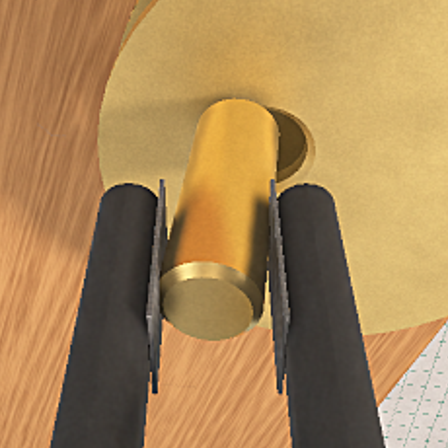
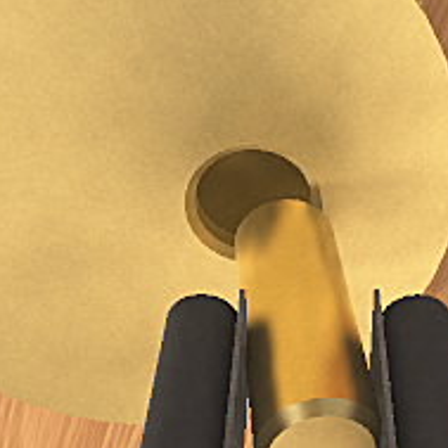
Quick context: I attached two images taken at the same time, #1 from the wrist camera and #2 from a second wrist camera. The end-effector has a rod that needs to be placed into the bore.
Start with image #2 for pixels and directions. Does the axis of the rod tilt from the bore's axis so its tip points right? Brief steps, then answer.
Tip at (283, 237)
50 mm back along its center line: (311, 397)
If it were straight, that would be at (290, 398)
The difference has a component of 21.3 px right
At about 5.86 px/mm, that's 21.3 / 5.86 = 3.6 mm
Its rear end leans asin(3.6 / 50) = 4° that way, so its tip points left
Answer: no
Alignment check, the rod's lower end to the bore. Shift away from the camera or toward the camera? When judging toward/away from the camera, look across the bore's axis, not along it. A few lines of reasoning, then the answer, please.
Image #2: tip at (283, 237), bore at (253, 206)
Image #1: tip at (238, 130), bore at (261, 153)
Let g be the gap along the axis, d the offset away from image #2's camera, and s the offset to the right in image #2
s ≈ 6.3 mm
In image #2 it looks 6.6 mm out along the axis: 0.52 g + 0.85 d - 0.03 s = 6.6
In image #1 it looks -5.9 mm out along the axis: 0.57 g - 0.82 d - 0.05 s = -5.9
Solving: g = 0.9 mm, d = 7.4 mm
Answer: toward
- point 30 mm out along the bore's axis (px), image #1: (261, 225)
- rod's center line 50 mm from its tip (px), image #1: (215, 261)
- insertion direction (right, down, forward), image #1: [0.04, -0.59, 0.80]
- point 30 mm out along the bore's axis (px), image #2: (252, 291)
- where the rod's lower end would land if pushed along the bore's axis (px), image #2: (283, 235)
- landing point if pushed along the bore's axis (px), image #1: (238, 128)
